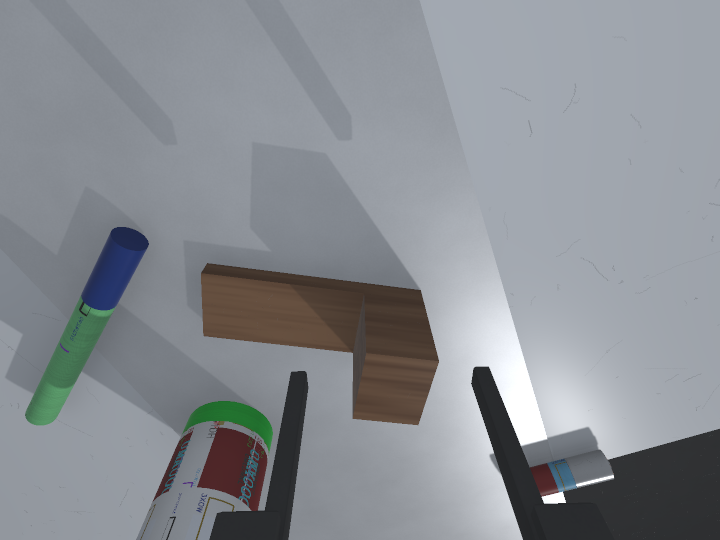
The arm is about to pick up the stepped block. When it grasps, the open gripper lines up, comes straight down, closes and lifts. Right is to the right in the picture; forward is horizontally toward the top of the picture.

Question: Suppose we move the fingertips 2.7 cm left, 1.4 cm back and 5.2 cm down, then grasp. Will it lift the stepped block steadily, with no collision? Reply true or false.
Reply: false

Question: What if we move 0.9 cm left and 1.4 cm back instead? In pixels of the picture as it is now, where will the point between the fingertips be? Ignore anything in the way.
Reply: [365, 403]

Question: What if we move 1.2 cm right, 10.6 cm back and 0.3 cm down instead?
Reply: [405, 523]
